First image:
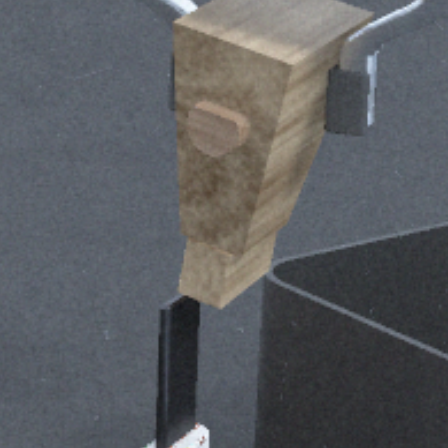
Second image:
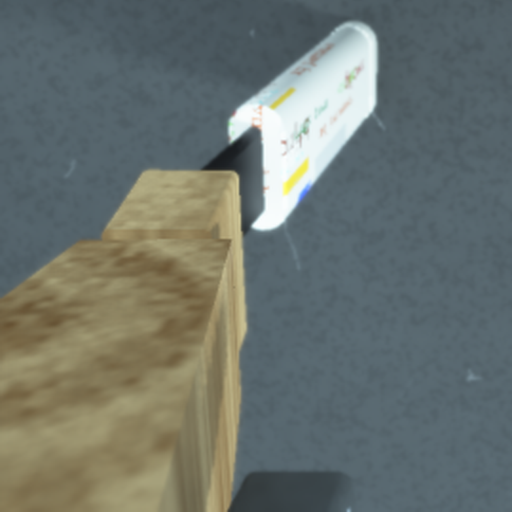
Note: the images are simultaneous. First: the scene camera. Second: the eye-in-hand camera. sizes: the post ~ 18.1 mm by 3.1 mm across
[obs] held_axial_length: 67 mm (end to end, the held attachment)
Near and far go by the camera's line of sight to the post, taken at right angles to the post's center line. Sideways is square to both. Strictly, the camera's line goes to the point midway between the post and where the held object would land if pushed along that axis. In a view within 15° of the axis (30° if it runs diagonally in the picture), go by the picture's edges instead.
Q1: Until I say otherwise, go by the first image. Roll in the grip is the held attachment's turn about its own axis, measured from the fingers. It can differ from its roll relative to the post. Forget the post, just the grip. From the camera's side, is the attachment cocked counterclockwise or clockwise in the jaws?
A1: clockwise
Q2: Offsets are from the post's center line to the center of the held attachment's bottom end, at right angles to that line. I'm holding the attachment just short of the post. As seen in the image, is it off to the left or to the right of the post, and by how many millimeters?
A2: To the right, 10 mm
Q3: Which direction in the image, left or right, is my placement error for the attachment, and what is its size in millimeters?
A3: Right, 10 mm
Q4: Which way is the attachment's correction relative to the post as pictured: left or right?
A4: Left
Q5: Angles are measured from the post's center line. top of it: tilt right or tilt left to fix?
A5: left
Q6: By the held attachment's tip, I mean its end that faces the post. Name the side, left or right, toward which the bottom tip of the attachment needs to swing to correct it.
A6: right
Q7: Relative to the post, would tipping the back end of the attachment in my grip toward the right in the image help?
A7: No
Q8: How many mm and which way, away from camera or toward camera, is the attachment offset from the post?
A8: 2 mm away from the camera.
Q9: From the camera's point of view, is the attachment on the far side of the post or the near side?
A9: The far side
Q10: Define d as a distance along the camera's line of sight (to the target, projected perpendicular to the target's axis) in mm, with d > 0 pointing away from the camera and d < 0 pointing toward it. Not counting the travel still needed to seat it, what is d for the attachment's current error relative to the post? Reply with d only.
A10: 2
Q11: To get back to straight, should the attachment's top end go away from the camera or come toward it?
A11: Away
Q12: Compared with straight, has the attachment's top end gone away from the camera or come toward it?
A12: Toward
